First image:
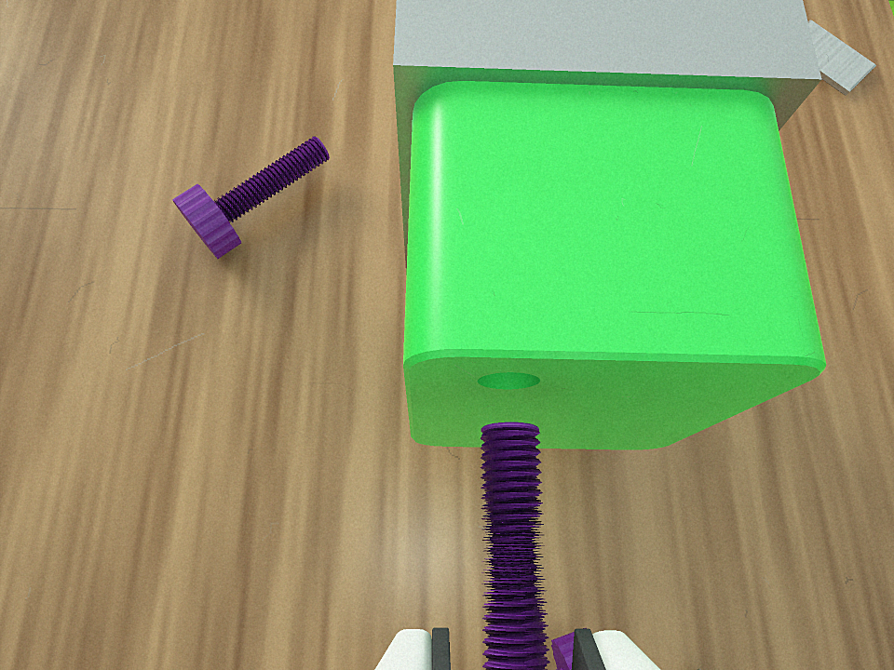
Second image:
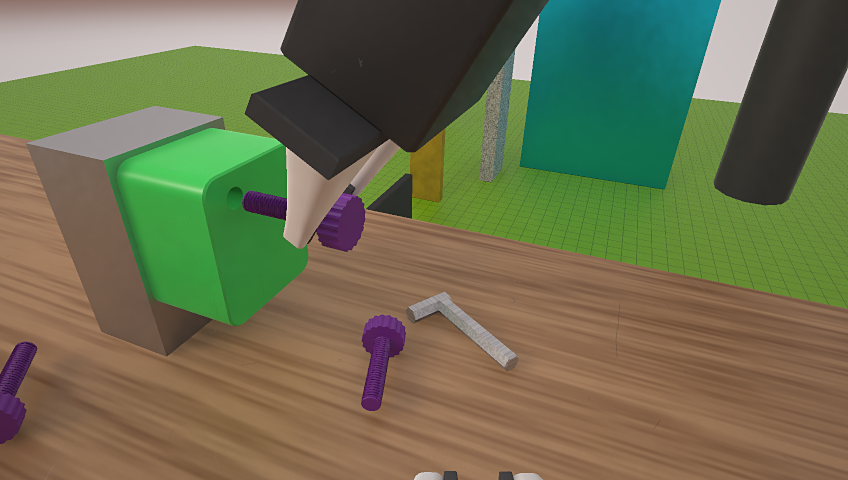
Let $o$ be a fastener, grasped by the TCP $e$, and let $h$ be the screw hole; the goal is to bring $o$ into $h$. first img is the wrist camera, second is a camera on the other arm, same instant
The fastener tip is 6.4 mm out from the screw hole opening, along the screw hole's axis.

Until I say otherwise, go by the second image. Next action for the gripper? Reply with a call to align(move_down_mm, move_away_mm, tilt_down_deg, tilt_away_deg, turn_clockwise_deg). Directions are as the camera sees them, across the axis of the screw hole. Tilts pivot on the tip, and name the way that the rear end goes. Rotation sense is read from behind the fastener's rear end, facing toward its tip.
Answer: align(0.1, 0.1, 0, 0, 0)
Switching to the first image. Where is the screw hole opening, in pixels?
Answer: (508, 381)
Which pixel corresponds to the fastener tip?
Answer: (509, 427)
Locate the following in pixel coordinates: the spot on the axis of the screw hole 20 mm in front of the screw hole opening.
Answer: (512, 535)
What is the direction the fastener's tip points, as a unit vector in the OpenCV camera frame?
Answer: [0.01, -0.94, 0.34]
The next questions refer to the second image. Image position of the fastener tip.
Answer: (249, 200)
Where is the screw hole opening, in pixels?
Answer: (235, 198)
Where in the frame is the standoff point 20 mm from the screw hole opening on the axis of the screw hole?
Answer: (280, 208)
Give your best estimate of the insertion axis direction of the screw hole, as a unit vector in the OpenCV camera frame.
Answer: [-0.92, -0.21, 0.32]
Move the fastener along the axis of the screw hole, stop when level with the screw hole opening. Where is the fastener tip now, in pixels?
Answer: (234, 197)
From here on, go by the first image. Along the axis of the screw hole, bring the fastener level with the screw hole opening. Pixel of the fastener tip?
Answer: (508, 381)
